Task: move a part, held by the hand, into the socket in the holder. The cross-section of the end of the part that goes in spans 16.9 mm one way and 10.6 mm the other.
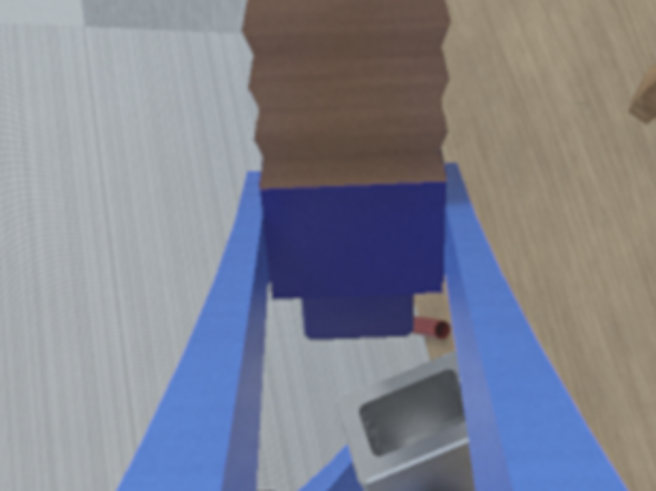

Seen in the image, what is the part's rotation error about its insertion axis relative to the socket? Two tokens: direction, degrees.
clockwise 12
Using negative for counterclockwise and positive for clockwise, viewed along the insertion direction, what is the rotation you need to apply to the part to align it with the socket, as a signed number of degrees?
-12°
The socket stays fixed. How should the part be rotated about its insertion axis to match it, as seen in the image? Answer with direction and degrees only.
counterclockwise 12 degrees
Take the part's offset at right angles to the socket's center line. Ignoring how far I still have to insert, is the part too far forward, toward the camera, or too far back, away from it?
It's too far back.
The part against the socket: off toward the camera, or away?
away
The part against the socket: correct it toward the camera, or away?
toward the camera
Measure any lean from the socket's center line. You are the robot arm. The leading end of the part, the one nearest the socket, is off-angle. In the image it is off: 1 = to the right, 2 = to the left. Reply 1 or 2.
2
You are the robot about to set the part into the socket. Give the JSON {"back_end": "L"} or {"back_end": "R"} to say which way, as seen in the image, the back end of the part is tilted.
{"back_end": "R"}
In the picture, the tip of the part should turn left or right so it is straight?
right
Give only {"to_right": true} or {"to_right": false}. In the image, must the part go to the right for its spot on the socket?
{"to_right": true}
